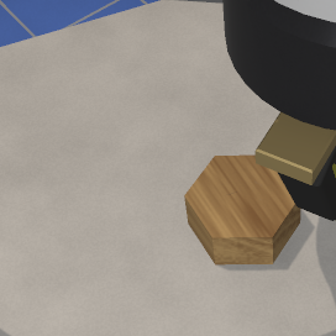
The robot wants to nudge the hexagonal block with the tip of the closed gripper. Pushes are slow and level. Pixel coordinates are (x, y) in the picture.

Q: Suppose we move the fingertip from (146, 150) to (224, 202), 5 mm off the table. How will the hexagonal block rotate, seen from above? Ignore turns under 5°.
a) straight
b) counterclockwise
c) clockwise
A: a
